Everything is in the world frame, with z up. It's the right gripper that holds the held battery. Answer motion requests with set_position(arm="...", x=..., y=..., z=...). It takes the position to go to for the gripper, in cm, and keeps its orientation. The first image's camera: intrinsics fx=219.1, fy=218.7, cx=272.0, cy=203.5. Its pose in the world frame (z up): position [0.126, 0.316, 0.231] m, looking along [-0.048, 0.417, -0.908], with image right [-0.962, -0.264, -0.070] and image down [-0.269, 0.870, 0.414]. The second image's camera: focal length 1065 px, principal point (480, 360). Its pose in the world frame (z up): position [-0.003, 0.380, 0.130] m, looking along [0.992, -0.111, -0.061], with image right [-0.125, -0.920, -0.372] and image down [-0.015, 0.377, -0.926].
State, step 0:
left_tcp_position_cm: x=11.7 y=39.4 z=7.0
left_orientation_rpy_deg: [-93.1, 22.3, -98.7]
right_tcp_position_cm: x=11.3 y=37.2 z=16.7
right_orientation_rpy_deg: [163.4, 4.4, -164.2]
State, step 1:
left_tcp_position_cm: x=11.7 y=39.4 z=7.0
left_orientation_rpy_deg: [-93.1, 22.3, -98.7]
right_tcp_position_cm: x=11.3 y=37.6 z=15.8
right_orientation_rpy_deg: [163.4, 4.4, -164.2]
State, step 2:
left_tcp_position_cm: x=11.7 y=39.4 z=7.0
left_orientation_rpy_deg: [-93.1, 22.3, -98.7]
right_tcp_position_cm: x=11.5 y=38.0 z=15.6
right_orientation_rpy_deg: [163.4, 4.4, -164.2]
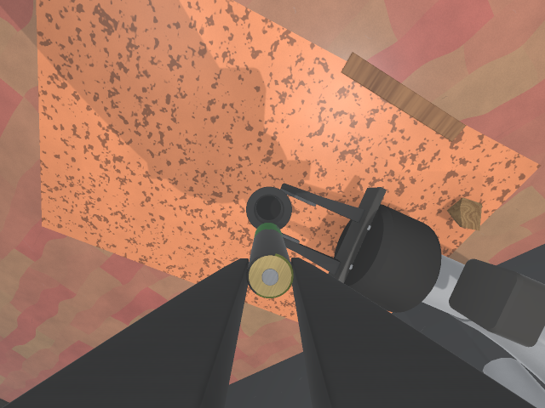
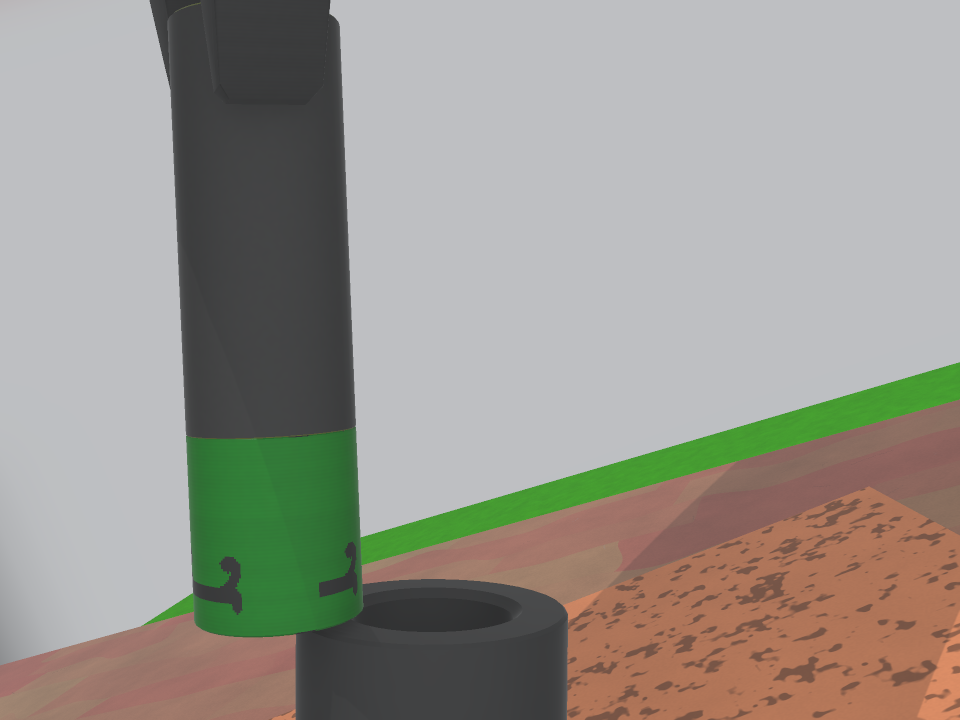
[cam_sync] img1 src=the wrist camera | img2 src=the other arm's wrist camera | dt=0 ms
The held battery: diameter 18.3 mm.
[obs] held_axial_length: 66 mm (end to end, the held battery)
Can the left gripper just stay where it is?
set_position(arm="left", x=11.7, y=39.4, z=7.0)
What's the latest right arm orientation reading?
[163.4, 4.4, -164.2]
